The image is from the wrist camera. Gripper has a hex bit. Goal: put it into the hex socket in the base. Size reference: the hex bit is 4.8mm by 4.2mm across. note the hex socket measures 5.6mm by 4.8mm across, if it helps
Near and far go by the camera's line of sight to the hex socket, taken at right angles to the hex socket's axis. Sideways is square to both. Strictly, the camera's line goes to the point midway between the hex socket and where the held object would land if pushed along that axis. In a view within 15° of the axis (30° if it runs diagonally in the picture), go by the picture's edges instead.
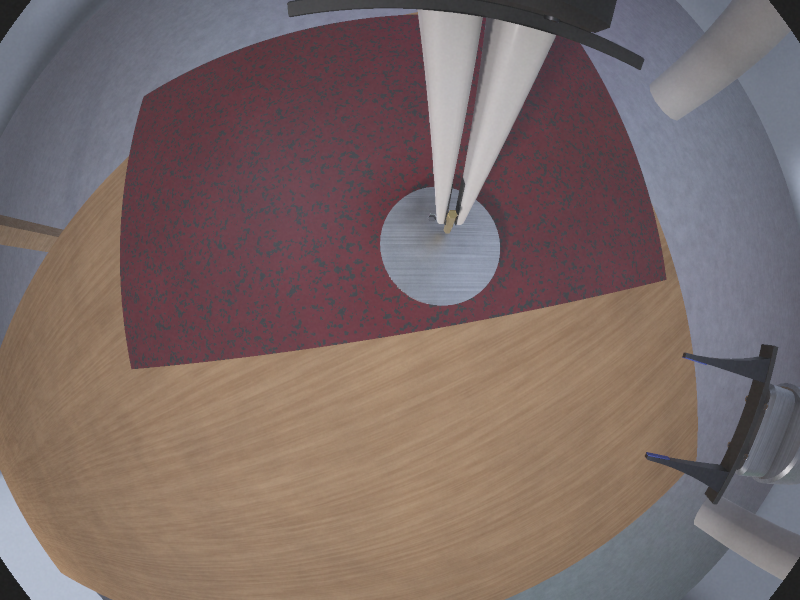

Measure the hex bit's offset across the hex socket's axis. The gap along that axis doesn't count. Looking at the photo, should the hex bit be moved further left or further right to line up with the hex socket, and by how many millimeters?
Further left, 11.8 mm
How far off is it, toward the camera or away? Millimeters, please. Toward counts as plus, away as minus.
+4.2 mm
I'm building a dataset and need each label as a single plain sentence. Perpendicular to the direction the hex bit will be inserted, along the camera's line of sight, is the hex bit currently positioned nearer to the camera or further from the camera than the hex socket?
It is positioned nearer to the camera.
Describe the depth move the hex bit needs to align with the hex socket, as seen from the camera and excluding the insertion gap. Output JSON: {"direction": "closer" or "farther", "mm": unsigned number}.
{"direction": "farther", "mm": 4.2}
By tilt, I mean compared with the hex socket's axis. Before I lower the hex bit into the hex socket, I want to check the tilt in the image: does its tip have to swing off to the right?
No
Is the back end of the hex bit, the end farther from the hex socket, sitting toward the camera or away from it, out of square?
Toward the camera
